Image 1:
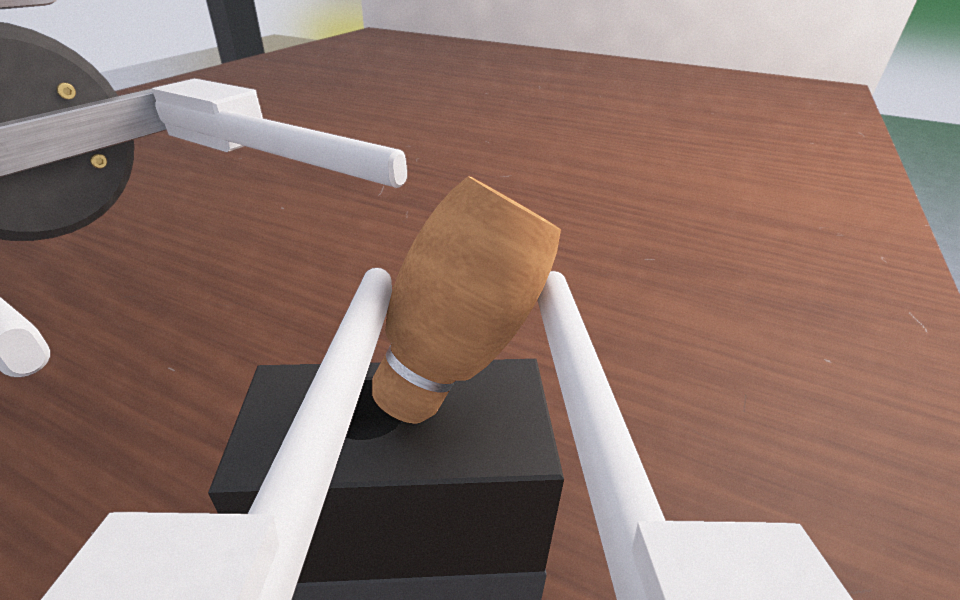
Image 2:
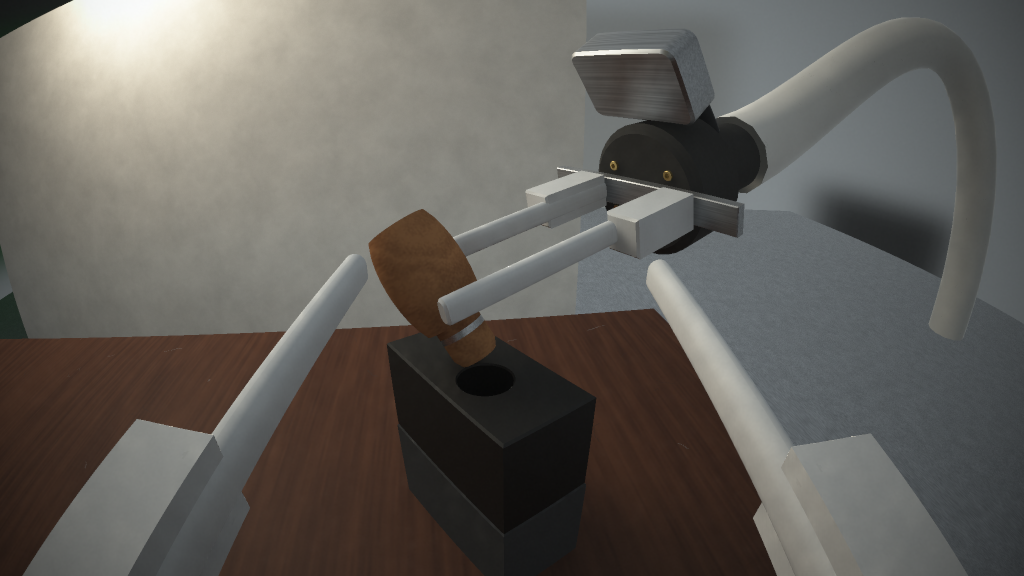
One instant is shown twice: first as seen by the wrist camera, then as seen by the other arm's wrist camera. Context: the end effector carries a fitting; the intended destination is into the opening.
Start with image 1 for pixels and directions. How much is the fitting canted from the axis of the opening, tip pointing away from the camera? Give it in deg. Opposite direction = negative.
-14
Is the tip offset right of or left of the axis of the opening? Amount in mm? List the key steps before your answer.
Tip at (399, 404), opening at (367, 406)
Gap along the axis ≈ 4.3 mm
Pushed straight in, it lands at (400, 415)
Its miss has a component of 31.8 px right
Scale that way ≈ 3.99 px/mm
Offset = 31.8 / 3.99 = 8.0 mm
=> Right, 8.0 mm
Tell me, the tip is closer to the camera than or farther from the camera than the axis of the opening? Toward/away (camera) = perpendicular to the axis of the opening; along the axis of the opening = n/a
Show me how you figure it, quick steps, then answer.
Image 1: tip at (399, 404), opening at (367, 406)
Image 2: tip at (479, 355), opening at (485, 378)
Let g be the gap along the axis, d the offset away from image 1's camera, and s the offset to the right in image 1
s ≈ 8.0 mm
In image 1 it looks -0.9 mm out along the axis: 0.68 g + 0.73 d - 0.03 s = -0.9
In image 2 it looks 8.6 mm out along the axis: 0.83 g - 0.39 d + 0.39 s = 8.6
Solving: g = 4.3 mm, d = -4.9 mm
=> Closer
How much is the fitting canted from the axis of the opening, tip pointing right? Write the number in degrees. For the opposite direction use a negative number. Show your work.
Tip at (399, 404)
50 mm back along its center line: (500, 227)
If it were straight, that would be at (382, 223)
The difference has a component of 126.2 px right
At about 4.75 px/mm, that's 126.2 / 4.75 = 26.6 mm
Its rear end leans asin(26.6 / 50) = 32° that way, so its tip points left
=> -32
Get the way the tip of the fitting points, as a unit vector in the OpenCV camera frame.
[-0.49, 0.84, 0.24]
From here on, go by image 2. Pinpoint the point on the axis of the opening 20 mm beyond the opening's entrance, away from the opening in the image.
(484, 329)
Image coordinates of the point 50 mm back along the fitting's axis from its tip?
(404, 241)
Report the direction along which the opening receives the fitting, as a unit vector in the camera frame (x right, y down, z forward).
[-0.01, 0.92, 0.38]
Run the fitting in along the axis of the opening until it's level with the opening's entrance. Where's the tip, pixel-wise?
(479, 365)
